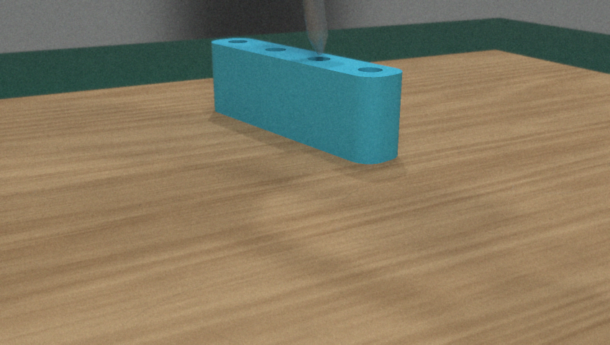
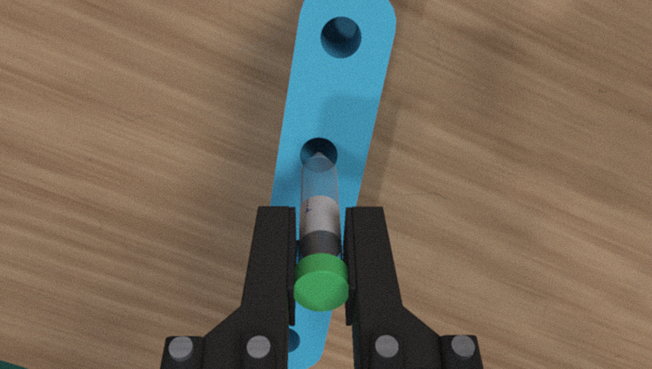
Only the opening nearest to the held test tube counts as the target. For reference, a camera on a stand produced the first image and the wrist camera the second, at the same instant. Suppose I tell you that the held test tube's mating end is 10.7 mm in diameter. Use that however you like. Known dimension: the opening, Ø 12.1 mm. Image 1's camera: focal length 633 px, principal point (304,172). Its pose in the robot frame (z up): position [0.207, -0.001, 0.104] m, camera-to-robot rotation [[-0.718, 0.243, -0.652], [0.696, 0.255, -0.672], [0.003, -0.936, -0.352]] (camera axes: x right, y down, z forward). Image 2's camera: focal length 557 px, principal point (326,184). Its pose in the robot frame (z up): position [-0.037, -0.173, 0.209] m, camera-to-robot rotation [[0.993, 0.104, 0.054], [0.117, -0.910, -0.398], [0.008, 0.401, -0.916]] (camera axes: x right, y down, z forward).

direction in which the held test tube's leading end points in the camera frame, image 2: [-0.02, -0.56, 0.83]
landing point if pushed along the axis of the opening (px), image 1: (320,59)
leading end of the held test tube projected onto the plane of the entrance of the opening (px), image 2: (318,153)
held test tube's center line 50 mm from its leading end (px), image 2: (320,264)
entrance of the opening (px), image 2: (318,155)
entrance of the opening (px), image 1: (319,58)
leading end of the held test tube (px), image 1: (320,54)
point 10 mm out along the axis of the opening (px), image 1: (319,39)

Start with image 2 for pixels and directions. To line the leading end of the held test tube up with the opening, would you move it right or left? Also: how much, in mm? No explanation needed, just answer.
right, 0.1 mm

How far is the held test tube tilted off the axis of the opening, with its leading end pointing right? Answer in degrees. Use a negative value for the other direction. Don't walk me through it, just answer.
-1
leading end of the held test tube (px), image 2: (318,155)
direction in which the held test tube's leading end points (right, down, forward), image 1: [0.15, 0.96, 0.25]
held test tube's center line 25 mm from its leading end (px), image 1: (313,5)

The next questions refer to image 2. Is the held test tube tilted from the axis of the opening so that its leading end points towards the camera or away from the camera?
towards

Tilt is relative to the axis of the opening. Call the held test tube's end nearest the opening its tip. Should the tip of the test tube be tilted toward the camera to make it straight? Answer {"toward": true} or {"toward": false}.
{"toward": false}

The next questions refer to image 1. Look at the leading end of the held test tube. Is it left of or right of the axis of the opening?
right

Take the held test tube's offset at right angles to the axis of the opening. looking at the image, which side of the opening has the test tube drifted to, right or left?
right

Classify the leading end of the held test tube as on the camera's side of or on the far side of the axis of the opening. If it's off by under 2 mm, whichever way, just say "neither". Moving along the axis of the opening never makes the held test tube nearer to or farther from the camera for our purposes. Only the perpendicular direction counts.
neither
